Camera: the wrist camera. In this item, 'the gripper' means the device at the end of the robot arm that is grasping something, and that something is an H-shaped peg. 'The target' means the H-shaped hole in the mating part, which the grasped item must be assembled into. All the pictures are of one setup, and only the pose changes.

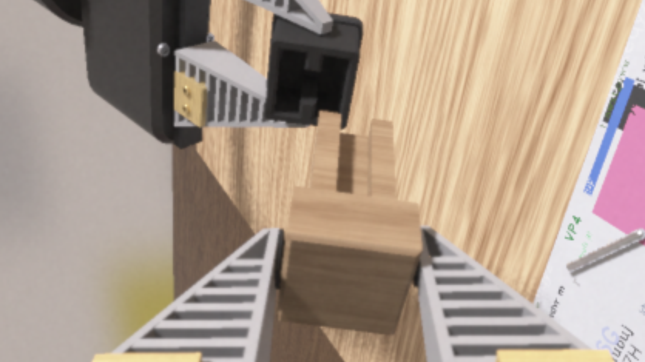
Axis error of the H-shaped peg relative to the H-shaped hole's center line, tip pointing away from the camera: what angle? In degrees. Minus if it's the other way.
-3
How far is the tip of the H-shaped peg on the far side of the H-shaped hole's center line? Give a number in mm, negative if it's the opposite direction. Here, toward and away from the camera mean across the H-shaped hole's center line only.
-4
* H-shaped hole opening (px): (310, 87)
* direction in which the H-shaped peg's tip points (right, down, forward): [0.06, -0.68, 0.73]

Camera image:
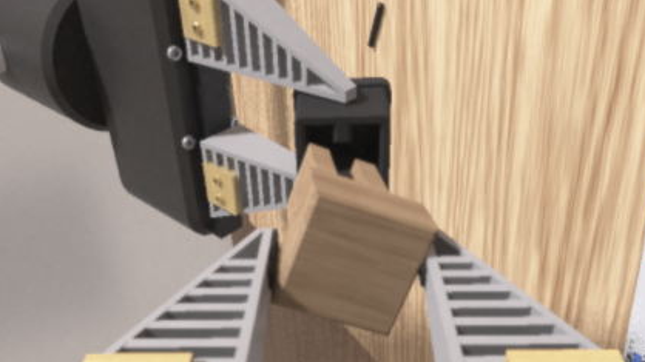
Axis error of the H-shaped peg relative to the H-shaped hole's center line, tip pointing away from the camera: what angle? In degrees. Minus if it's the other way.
12
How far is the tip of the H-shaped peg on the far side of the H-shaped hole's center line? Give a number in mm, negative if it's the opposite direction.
0
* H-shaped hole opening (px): (342, 160)
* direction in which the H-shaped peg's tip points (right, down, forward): [-0.08, -0.41, 0.91]

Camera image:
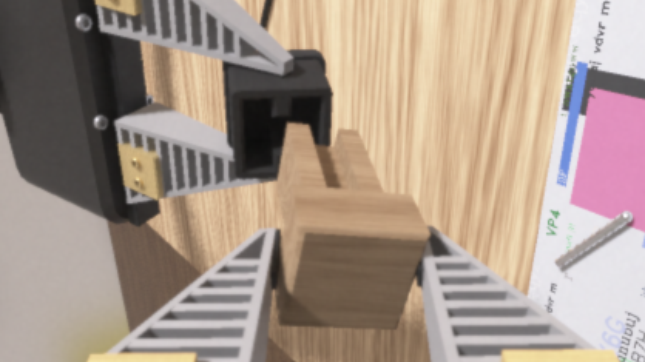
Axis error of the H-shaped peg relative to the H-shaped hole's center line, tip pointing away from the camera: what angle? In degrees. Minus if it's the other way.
0
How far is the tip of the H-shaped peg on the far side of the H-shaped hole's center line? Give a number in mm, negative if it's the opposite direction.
3
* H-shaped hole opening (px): (282, 135)
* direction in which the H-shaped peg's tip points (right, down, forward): [-0.15, -0.61, 0.78]

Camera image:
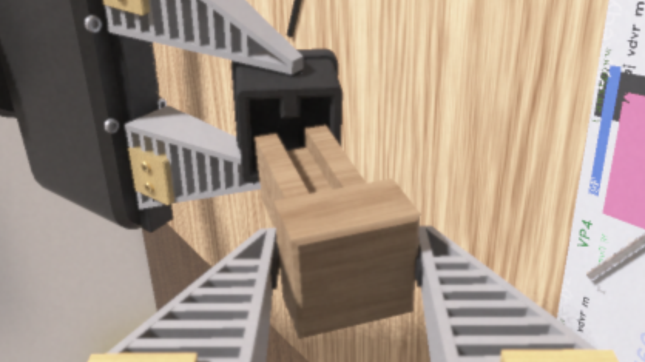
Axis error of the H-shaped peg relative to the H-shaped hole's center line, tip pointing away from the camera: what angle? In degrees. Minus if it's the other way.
-1
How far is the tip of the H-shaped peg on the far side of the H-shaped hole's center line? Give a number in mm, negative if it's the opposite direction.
5
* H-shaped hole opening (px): (291, 137)
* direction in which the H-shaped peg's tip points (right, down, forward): [-0.29, -0.57, 0.77]

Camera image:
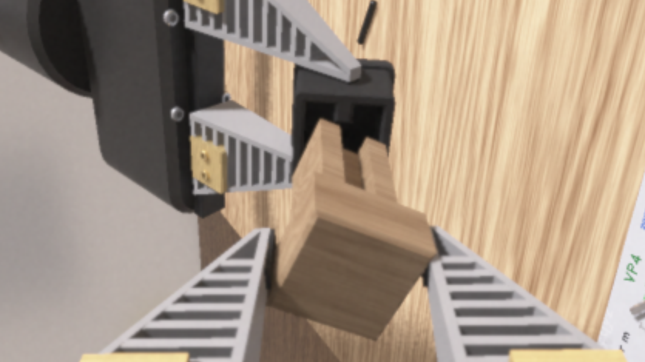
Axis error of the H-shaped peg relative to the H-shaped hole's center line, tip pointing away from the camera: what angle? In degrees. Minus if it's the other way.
0
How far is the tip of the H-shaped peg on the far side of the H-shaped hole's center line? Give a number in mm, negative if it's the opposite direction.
0
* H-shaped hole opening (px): (341, 140)
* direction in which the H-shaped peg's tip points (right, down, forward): [-0.02, -0.59, 0.81]

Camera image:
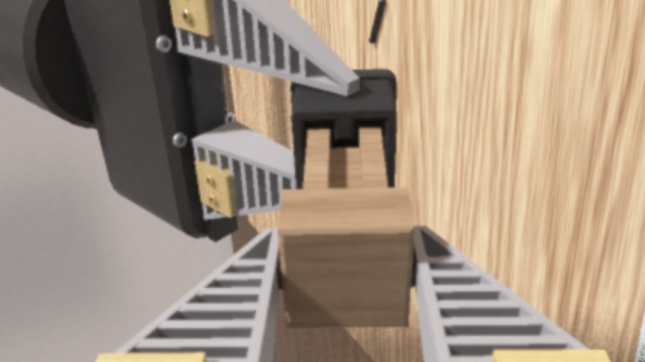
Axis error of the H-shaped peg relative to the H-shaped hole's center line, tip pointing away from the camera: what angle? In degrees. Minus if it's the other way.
0
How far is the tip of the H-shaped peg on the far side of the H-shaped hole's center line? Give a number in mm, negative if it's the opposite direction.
0
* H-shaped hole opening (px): (344, 158)
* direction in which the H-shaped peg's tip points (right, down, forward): [0.03, -0.59, 0.81]
